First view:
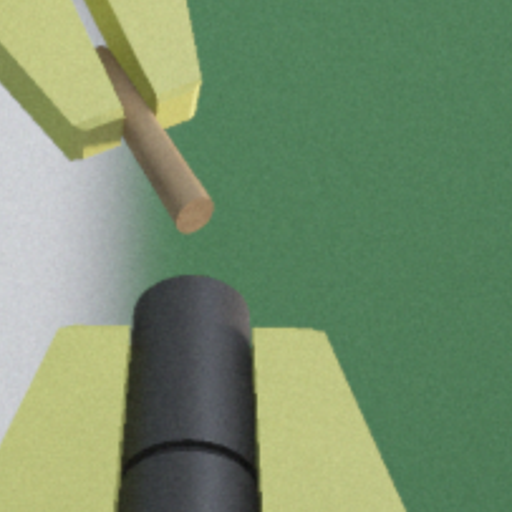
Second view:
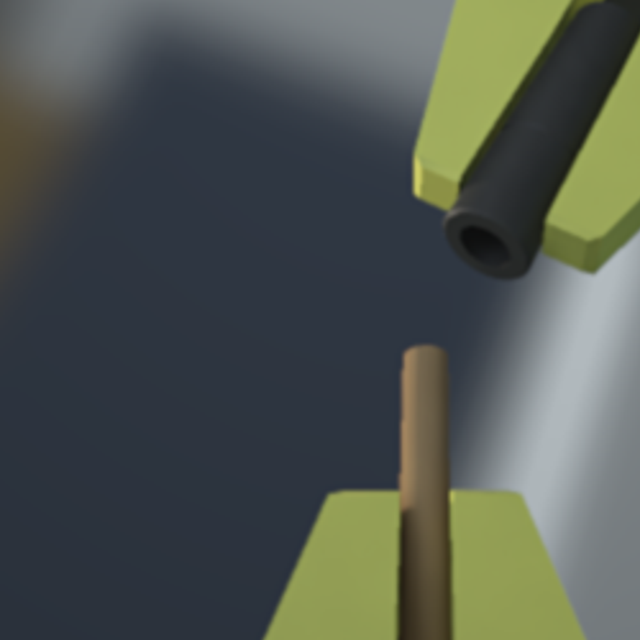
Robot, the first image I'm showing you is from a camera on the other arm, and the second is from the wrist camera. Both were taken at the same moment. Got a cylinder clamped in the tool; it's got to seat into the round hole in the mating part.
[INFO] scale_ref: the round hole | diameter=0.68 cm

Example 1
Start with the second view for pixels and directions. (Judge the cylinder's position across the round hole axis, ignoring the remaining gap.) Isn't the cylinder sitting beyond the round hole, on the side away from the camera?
Yes

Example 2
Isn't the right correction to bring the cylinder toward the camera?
Yes

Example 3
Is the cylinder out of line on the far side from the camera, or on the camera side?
On the far side from the camera, 2.8 mm.

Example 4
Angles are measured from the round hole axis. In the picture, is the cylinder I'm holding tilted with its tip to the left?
Yes

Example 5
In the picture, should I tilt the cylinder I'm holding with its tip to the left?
No
